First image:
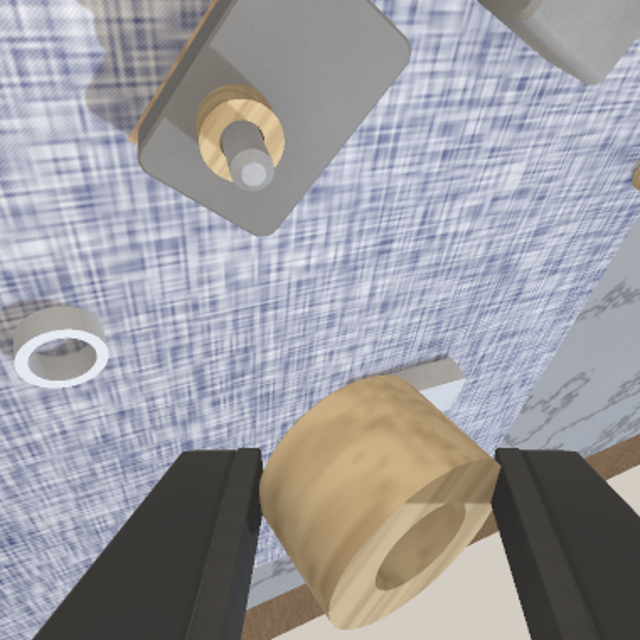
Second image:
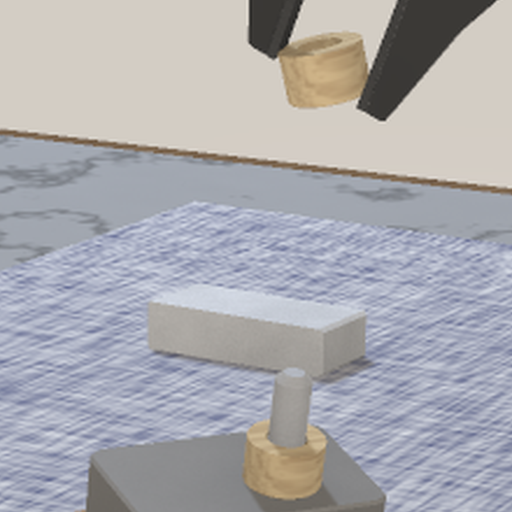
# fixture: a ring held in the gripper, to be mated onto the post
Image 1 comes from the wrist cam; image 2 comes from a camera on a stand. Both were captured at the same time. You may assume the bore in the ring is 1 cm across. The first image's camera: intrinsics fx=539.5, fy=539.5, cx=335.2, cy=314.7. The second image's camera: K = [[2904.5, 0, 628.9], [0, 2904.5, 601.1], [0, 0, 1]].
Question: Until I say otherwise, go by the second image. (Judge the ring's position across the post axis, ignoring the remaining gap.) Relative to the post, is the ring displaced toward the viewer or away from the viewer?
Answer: Toward the viewer

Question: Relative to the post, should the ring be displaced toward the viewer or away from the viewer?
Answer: Away from the viewer

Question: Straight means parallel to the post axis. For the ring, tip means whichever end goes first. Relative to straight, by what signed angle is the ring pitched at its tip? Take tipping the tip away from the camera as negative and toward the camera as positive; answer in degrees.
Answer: +7°

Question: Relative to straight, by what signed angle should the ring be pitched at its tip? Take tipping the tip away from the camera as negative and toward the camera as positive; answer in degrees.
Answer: -7°

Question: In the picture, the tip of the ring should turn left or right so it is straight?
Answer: left

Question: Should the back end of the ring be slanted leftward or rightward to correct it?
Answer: It should be slanted rightward.
